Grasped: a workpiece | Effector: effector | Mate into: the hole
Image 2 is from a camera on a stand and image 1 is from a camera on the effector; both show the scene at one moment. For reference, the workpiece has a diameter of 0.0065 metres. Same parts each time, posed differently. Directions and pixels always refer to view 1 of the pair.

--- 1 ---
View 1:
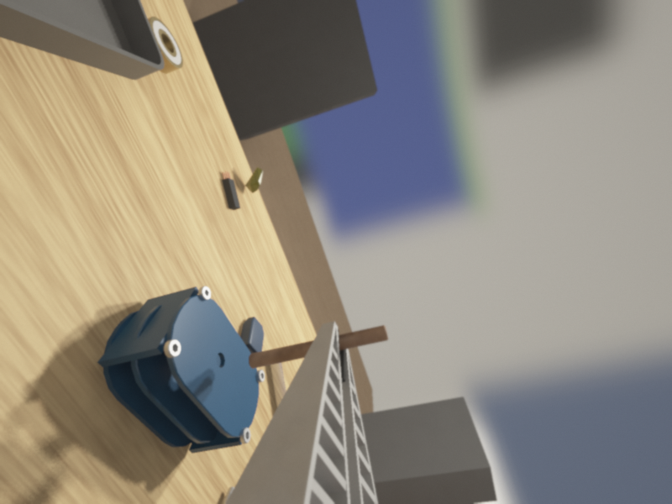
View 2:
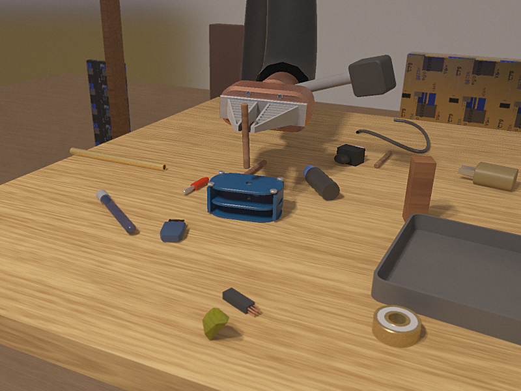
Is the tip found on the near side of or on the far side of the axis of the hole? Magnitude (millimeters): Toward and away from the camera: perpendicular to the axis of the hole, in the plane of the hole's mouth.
Far side, 0.9 mm

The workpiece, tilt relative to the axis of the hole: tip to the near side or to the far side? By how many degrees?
Near side, 3.2°
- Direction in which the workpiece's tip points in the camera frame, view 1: [-0.96, 0.24, 0.12]

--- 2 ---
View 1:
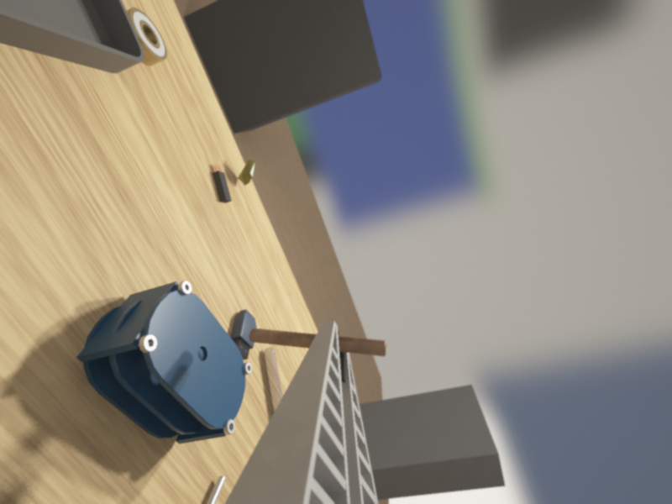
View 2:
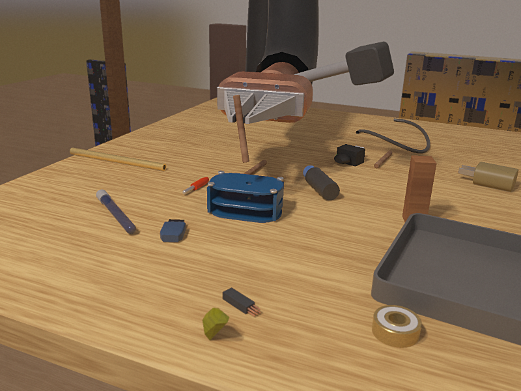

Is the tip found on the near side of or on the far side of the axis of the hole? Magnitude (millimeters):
Far side, 5.8 mm
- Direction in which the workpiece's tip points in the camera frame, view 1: [-0.97, -0.03, 0.25]
